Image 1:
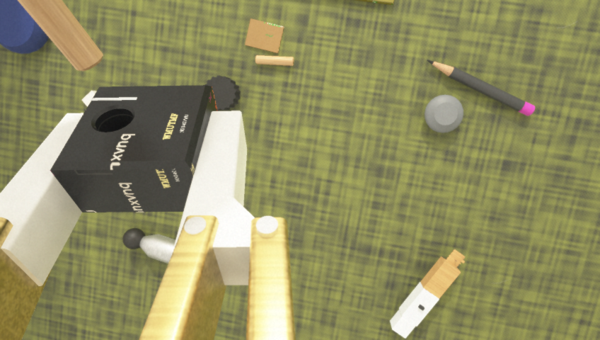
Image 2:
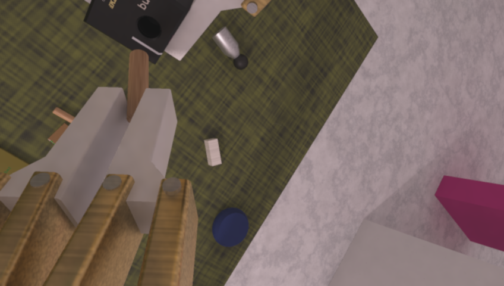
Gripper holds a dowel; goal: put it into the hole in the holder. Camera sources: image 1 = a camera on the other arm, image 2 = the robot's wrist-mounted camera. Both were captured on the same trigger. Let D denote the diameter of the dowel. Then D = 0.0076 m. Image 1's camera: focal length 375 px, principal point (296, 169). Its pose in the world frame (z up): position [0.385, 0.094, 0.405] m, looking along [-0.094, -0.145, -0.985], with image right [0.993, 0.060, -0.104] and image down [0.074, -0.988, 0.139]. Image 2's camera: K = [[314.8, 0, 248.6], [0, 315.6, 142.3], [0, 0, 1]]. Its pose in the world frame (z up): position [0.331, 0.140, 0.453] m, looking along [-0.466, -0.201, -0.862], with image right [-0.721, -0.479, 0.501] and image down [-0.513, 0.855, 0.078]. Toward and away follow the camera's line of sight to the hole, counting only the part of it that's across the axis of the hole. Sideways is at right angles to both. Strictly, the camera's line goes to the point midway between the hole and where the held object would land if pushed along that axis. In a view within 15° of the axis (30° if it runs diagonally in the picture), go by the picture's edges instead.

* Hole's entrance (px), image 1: (113, 118)
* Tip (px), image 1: (91, 63)
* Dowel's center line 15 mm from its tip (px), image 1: (46, 8)
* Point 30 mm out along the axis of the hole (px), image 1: (59, 11)
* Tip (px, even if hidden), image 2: (139, 55)
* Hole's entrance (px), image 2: (148, 28)
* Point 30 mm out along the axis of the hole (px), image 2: (126, 64)
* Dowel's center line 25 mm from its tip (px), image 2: (138, 100)
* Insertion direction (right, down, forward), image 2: [0.04, -0.70, 0.71]
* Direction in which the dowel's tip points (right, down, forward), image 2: [-0.17, -0.83, 0.53]
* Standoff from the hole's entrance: 14 mm
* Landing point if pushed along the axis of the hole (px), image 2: (147, 40)
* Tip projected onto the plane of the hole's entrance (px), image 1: (112, 105)
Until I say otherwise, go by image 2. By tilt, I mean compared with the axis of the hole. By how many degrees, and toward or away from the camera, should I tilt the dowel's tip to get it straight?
2 degrees, away from the camera.
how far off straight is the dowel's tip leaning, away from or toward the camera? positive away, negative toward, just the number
-2°
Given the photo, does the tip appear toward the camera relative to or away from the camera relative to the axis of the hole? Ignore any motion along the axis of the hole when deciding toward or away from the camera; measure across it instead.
Away
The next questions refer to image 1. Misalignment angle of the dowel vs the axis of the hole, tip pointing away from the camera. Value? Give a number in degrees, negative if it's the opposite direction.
-12
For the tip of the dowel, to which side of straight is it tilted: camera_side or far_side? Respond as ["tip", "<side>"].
["tip", "camera_side"]
